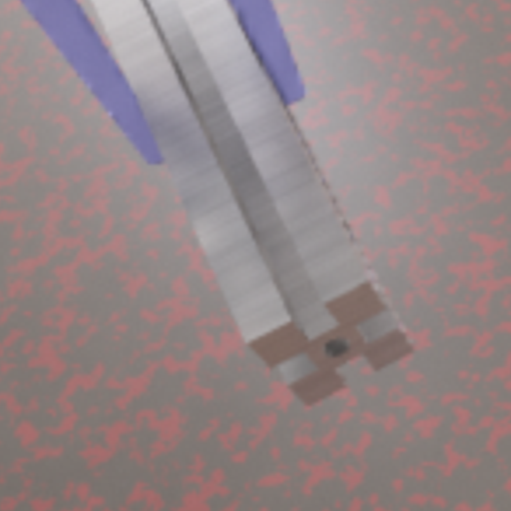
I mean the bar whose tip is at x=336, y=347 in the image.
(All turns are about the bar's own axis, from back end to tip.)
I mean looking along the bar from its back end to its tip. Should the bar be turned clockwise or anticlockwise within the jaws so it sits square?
Anticlockwise
